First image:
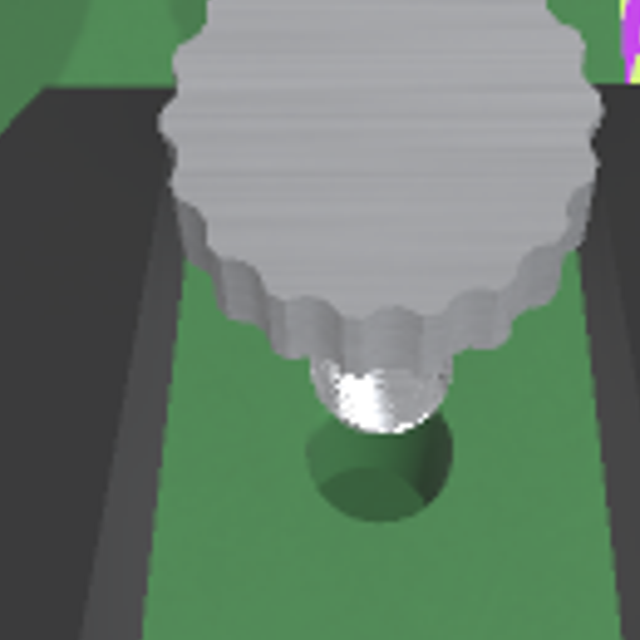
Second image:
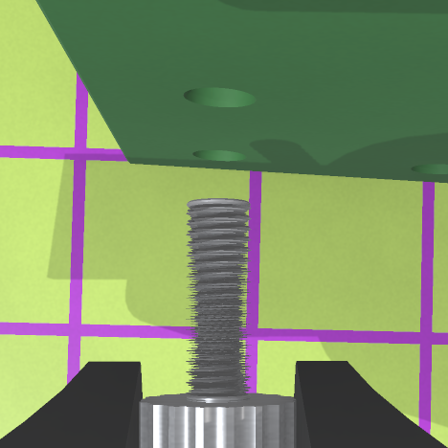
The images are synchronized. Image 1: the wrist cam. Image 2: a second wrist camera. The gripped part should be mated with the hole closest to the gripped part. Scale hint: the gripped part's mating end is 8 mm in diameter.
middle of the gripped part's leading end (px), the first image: [382, 367]
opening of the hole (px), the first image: [379, 449]
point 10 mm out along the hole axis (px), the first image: [389, 391]
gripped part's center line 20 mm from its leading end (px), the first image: [382, 214]
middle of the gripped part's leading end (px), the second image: [218, 202]
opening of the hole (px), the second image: [219, 97]
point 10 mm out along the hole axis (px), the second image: [215, 179]
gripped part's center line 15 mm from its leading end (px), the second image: [218, 326]
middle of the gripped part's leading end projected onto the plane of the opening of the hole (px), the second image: [224, 99]
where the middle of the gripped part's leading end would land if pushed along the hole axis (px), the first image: [370, 443]
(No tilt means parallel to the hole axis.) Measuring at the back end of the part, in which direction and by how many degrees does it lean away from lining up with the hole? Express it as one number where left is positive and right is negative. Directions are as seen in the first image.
+3°
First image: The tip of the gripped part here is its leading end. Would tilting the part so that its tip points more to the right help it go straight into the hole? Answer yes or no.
no
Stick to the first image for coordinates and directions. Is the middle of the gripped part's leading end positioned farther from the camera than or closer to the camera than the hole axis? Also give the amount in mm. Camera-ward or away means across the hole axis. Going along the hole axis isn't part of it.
0.3 mm farther
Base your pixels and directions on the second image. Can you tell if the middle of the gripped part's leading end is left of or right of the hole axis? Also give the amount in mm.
0.5 mm right
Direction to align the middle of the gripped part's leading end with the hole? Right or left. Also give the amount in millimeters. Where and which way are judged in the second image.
0.5 mm left
